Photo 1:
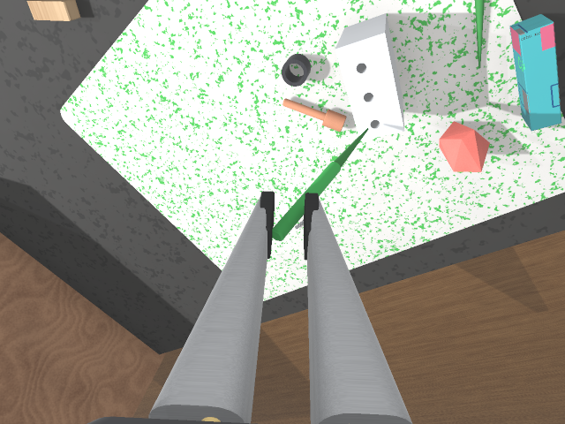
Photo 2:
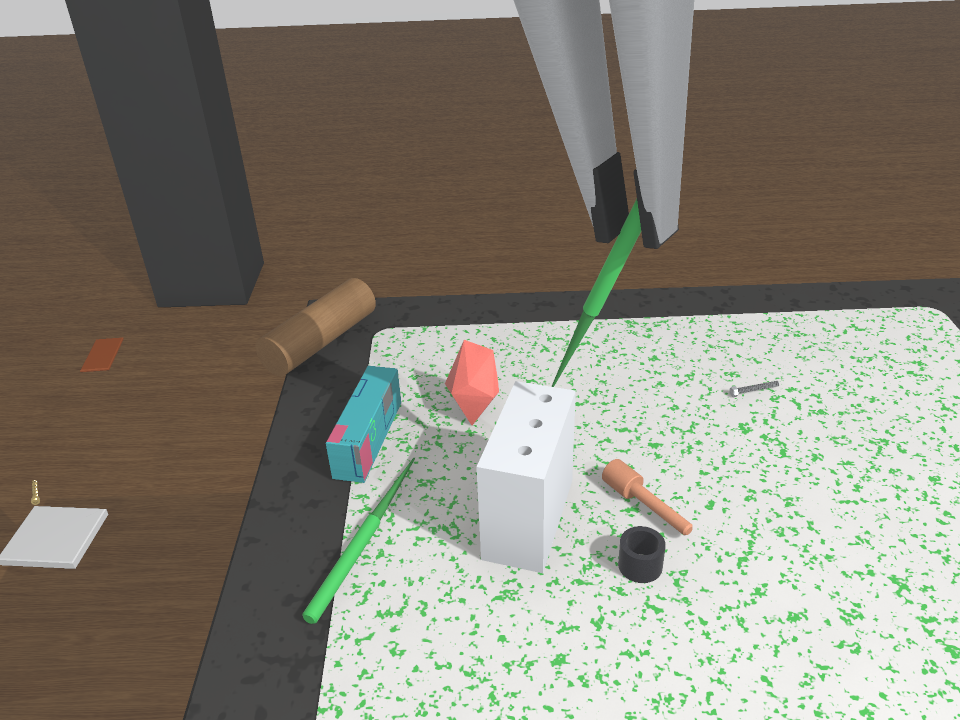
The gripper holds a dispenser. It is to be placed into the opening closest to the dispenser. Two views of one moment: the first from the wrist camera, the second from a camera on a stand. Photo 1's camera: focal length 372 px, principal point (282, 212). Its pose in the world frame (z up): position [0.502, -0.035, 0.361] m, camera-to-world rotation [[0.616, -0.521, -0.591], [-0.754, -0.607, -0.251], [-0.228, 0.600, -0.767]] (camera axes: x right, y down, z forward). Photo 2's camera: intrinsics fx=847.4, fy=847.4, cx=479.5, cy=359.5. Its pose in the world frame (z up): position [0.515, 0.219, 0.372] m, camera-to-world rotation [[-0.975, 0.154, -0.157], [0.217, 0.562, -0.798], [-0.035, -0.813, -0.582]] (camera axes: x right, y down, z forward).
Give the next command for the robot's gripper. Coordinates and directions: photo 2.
Tilt the dispenser's tail end 19° left and 6° to the far side, pivoting on its tip. Shift the dispenser 3.7 mm left and 3.4 mm to the far side. Then push it straight in.
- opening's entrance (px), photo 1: (375, 124)
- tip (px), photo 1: (367, 128)
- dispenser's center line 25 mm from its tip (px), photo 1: (353, 145)
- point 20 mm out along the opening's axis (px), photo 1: (374, 136)
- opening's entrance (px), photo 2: (545, 398)
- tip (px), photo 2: (552, 386)
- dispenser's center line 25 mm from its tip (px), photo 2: (570, 351)
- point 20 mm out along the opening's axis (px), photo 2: (545, 367)
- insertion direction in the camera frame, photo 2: [0.03, 0.81, 0.58]
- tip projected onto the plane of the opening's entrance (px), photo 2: (552, 402)
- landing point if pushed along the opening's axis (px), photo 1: (368, 122)

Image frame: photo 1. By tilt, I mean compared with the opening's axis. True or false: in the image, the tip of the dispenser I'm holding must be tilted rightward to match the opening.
False

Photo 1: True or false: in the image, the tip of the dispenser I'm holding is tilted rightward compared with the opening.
True
